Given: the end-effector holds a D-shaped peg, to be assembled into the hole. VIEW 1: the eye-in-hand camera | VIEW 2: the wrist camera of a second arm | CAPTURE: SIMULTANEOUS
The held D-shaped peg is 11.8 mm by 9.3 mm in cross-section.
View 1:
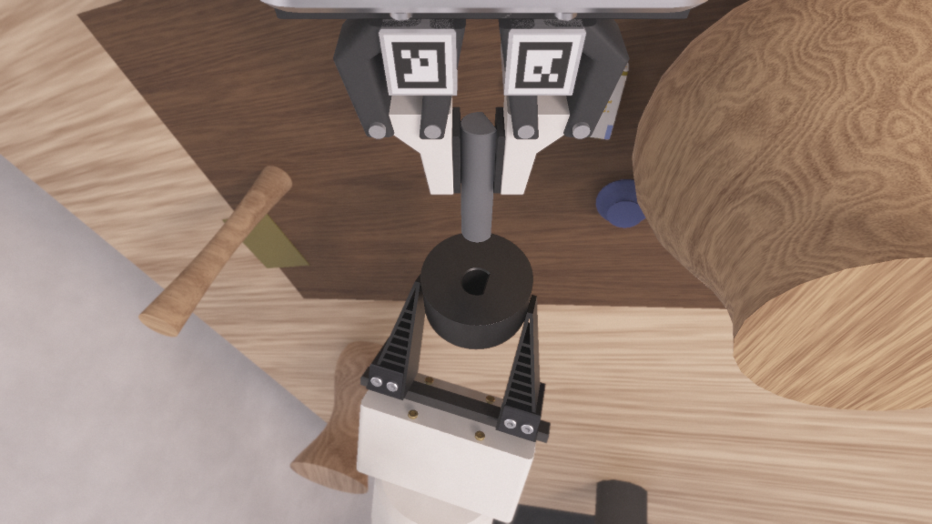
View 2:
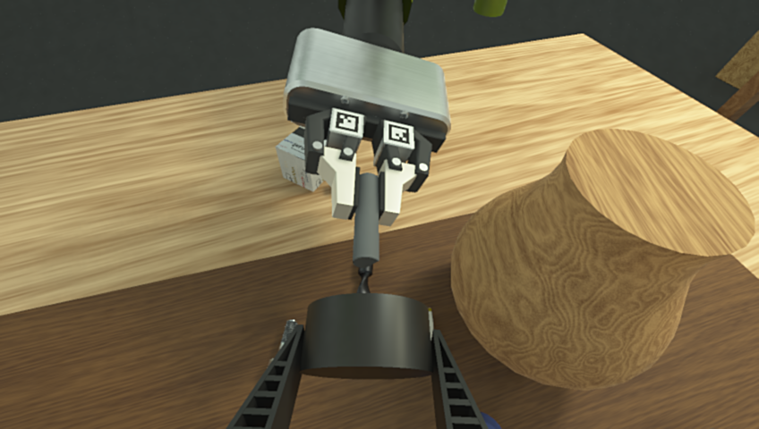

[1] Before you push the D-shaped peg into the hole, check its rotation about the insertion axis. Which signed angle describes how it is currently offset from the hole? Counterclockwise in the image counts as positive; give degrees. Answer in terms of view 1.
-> +40°
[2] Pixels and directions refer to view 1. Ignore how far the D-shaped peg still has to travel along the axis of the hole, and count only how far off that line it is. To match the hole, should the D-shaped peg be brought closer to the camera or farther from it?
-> Closer
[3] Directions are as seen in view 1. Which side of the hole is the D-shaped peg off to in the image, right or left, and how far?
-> Left, 0.7 mm
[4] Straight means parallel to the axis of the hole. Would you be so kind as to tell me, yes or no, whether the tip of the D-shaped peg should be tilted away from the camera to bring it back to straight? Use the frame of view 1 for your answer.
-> Yes
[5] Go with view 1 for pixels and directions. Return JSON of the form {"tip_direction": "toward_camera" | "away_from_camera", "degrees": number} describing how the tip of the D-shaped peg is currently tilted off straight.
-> {"tip_direction": "toward_camera", "degrees": 2}
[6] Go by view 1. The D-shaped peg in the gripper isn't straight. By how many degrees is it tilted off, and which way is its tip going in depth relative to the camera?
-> 2°, tip toward the camera
